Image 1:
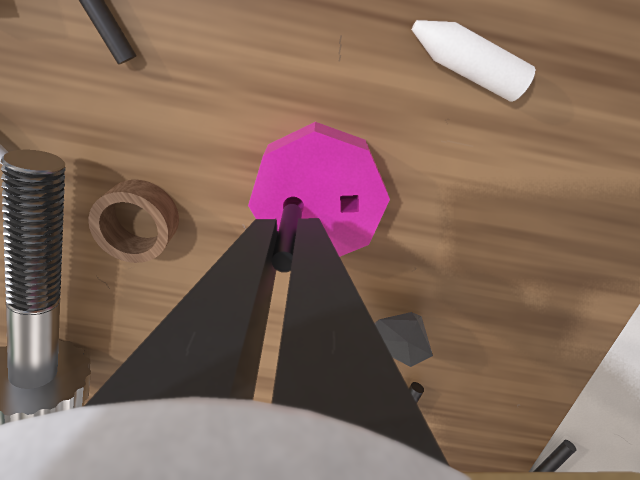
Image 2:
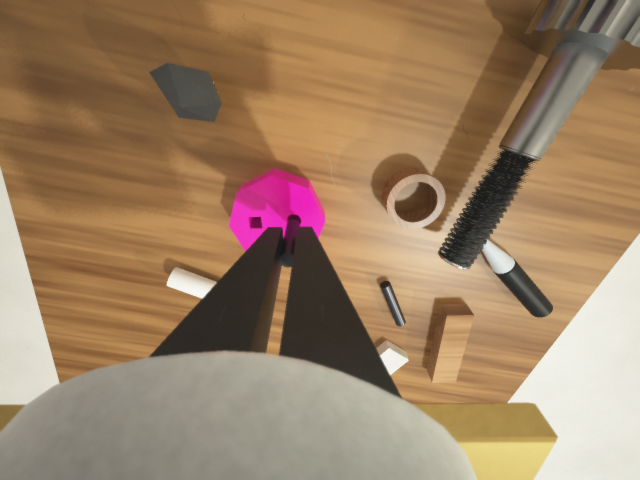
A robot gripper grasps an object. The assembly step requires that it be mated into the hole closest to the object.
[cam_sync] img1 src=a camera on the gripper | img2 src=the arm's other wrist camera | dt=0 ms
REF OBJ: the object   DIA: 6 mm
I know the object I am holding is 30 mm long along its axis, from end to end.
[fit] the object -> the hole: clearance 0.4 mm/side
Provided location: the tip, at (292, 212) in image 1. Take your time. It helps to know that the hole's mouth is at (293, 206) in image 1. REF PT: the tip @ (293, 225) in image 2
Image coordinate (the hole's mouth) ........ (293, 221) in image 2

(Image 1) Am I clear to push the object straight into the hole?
Yes. It's lined up and straight, so slide it straight in.
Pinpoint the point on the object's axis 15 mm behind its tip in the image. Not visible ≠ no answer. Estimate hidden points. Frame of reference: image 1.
(288, 234)
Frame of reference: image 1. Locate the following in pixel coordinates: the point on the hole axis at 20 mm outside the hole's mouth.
(288, 234)
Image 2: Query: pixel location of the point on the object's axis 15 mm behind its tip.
(290, 241)
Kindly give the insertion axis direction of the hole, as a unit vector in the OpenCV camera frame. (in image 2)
[0.01, -0.46, 0.89]
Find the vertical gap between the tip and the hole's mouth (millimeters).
5.1 mm
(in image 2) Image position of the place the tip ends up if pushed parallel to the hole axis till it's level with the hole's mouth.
(293, 221)
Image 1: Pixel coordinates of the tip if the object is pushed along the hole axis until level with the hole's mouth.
(293, 206)
